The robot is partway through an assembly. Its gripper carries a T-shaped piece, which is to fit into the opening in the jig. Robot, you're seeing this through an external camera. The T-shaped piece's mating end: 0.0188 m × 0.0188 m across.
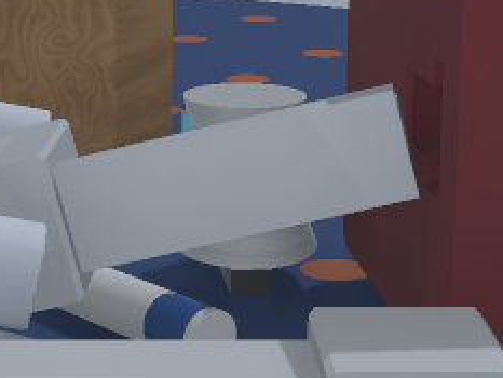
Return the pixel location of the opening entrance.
[422, 115]
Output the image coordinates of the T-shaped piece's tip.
[404, 129]
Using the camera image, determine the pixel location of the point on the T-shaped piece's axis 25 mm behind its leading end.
[261, 162]
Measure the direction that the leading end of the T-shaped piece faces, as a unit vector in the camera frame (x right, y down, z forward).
[0.96, -0.23, -0.17]
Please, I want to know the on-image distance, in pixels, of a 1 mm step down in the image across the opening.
5.9
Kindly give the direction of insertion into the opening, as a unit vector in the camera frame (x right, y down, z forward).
[1.00, -0.02, 0.09]
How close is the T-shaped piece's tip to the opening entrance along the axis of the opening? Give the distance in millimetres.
3.2 mm
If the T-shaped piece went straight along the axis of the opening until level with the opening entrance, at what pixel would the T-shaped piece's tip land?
[422, 129]
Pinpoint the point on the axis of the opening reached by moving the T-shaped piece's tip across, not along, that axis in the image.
[404, 115]
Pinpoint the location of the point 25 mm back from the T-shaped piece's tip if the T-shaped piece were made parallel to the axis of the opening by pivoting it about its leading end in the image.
[258, 132]
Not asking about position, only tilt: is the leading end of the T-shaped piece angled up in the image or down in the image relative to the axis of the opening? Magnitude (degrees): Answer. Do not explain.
12° up
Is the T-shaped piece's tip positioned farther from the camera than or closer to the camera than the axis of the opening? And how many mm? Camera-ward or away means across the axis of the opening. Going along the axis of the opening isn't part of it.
0.3 mm farther
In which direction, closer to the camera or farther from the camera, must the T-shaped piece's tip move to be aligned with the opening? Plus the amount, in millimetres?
0.3 mm closer
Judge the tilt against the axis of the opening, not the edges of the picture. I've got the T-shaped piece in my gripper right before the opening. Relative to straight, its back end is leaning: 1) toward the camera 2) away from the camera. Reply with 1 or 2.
2
